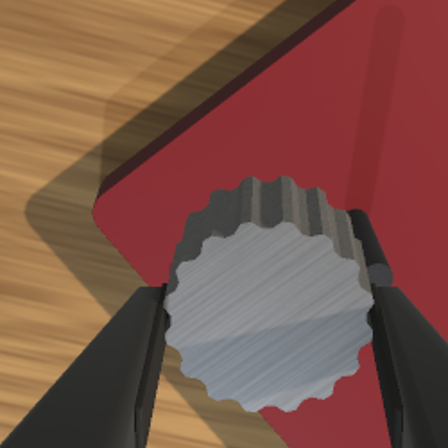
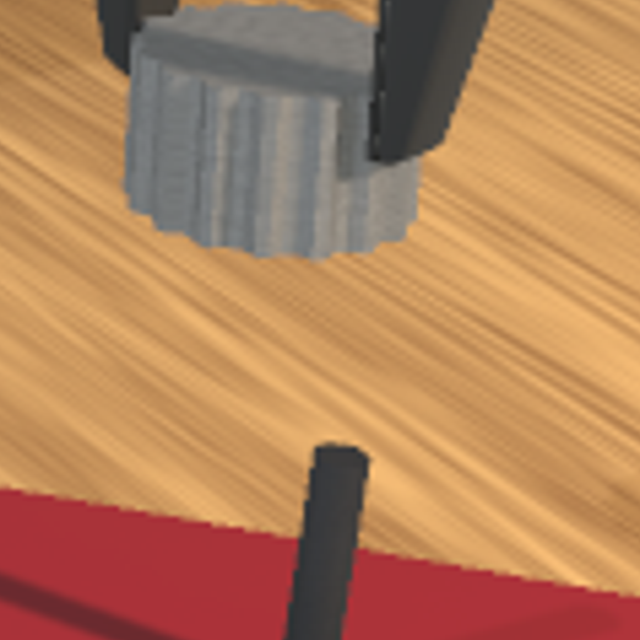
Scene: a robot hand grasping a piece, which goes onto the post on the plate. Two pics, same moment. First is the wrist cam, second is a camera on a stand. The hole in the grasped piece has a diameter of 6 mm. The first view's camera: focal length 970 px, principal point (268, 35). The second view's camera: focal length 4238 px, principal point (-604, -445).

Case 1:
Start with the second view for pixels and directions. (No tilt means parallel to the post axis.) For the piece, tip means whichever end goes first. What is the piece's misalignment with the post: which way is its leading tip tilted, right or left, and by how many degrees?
Right, 4 degrees
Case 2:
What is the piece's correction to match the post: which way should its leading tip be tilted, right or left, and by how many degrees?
Left, 4 degrees
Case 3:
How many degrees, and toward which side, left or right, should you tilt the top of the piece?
4 degrees, right
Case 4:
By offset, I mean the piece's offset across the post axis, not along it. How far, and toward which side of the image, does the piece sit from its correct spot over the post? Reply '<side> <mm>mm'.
left 11.1mm
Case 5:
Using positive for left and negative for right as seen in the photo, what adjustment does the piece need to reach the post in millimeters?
-11.1 mm
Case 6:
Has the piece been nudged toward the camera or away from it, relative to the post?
Away from it
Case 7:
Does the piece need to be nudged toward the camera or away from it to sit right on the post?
Toward it
